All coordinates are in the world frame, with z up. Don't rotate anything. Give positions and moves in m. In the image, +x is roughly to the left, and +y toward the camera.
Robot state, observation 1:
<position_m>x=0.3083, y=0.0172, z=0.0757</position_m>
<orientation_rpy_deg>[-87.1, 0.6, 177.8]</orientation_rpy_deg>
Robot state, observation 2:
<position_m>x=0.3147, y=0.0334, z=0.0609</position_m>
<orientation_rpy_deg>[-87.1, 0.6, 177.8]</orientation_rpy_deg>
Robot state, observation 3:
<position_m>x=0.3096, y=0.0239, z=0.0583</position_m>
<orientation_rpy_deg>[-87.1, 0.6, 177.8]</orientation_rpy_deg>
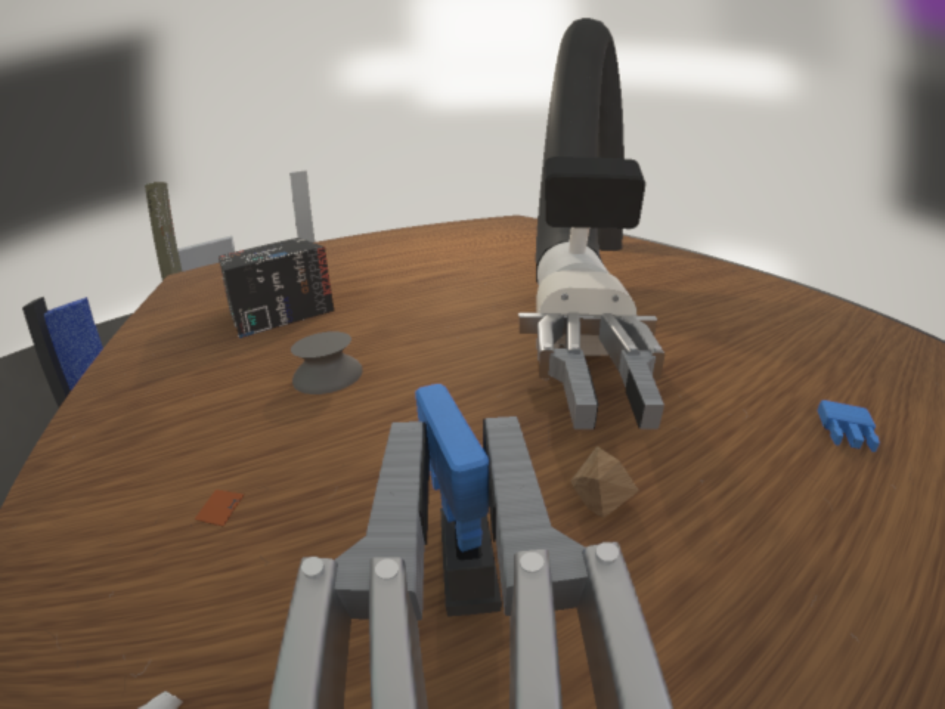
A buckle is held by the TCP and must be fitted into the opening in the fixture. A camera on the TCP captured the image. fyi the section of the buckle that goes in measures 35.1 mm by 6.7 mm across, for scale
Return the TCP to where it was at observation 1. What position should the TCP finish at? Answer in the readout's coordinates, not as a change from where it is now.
x=0.3083, y=0.0172, z=0.0757
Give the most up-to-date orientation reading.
[-87.1, 0.6, 177.8]
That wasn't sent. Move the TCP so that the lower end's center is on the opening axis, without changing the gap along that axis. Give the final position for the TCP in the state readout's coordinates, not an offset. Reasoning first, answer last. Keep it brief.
Now at x=0.3096, y=0.0239, z=0.0583
Move by x=-0.0032, y=-0.0002, z=0.0000
x: 0.3096 - 0.0032 = 0.3064
y: 0.0239 - 0.0002 = 0.0237
z: 0.0583 + 0.0000 = 0.0583
Answer: x=0.3064, y=0.0237, z=0.0583
